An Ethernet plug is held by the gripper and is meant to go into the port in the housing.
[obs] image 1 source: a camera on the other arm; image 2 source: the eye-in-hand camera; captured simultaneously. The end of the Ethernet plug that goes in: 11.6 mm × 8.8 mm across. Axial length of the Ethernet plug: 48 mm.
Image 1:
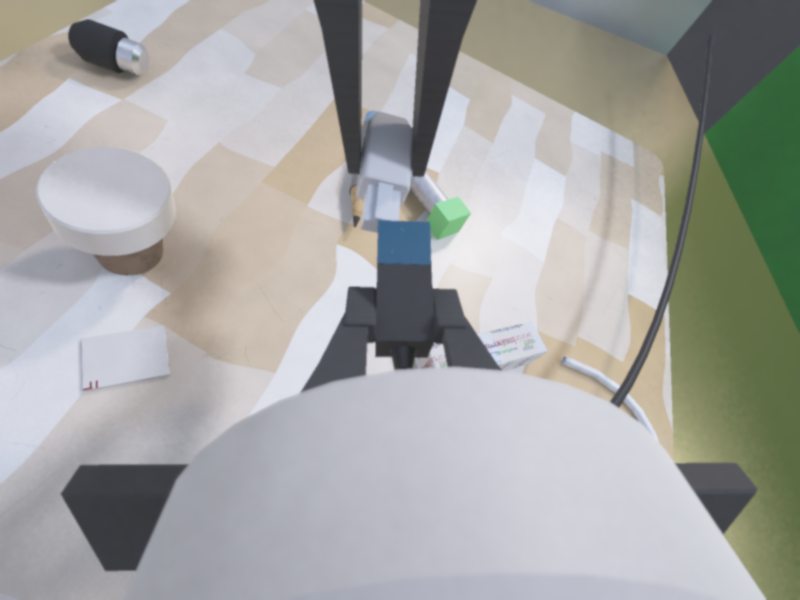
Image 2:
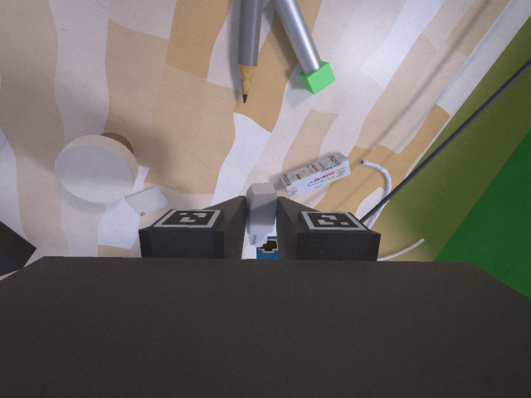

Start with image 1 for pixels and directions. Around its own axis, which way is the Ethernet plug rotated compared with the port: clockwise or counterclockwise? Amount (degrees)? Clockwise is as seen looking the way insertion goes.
Counterclockwise, 12°

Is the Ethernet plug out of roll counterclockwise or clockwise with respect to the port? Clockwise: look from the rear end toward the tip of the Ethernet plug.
Counterclockwise

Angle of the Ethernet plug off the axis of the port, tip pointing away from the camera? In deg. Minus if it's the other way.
0

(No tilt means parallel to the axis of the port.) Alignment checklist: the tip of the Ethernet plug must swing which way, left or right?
right

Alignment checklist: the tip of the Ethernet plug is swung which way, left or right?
left
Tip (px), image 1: (379,228)
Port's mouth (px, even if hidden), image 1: (402,233)
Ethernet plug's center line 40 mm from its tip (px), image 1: (387,140)
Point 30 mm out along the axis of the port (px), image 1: (401,164)
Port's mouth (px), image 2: (268,244)
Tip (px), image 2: (257,241)
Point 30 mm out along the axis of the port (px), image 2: (269,214)
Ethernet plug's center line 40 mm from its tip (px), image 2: (262,198)
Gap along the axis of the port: 2.5 mm
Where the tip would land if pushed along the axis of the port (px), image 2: (257,243)
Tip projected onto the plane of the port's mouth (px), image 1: (378,234)

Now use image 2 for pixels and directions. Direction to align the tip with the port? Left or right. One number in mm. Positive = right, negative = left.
7.8
